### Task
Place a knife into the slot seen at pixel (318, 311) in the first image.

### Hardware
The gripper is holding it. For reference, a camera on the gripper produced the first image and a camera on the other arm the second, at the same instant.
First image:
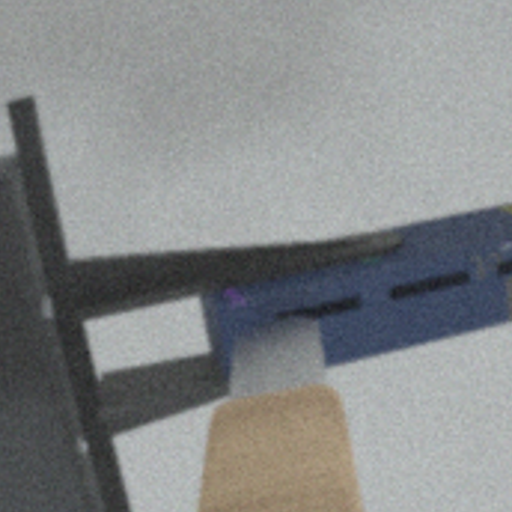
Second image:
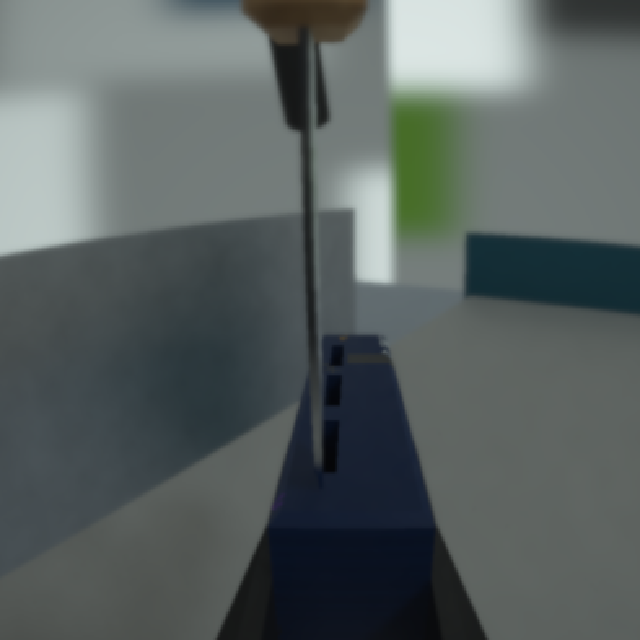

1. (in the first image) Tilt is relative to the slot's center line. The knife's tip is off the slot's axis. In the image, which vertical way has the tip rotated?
Up
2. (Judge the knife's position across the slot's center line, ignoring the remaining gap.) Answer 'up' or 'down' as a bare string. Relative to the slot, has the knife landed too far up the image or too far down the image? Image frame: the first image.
down
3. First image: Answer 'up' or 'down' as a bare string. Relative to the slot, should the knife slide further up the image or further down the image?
up
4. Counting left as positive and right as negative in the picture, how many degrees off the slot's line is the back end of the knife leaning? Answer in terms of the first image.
12.8°
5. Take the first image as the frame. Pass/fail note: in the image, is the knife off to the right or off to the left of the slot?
Off to the left
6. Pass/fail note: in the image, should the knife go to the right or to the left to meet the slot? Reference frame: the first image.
To the right
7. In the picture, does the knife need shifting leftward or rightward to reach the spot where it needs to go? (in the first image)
It needs shifting rightward.
